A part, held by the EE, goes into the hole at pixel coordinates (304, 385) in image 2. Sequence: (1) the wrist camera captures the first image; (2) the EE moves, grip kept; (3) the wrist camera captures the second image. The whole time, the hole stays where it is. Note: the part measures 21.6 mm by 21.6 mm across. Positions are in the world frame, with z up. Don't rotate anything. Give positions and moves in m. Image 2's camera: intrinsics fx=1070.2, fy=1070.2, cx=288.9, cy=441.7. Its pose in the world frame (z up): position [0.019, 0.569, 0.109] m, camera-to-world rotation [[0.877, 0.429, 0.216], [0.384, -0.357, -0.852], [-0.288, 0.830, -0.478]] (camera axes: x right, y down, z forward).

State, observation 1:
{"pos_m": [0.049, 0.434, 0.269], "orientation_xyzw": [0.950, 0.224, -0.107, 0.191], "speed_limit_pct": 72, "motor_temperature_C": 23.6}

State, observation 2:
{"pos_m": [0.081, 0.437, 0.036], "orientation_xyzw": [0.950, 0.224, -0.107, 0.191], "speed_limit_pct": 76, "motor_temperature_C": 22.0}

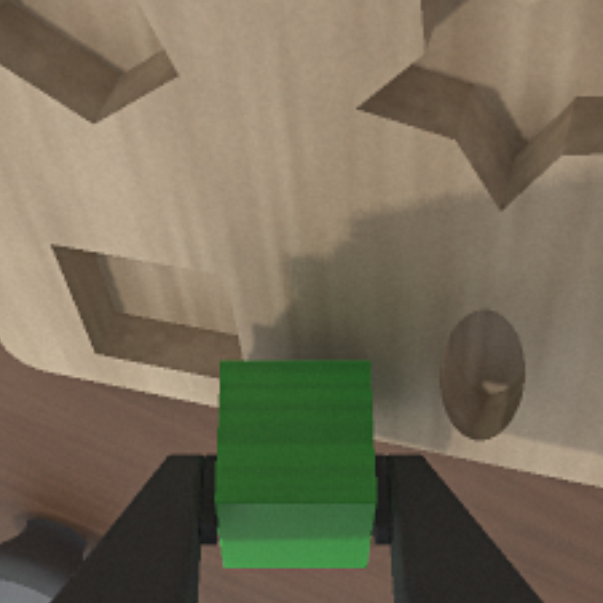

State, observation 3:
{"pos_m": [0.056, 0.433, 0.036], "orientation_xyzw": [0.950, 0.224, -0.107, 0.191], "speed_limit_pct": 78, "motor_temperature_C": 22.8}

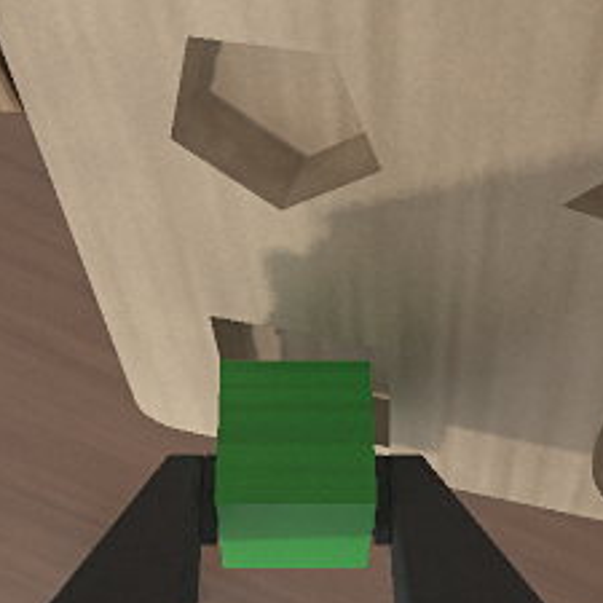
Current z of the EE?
0.036 m

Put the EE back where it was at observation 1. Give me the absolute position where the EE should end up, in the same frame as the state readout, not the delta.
[0.049, 0.434, 0.269]
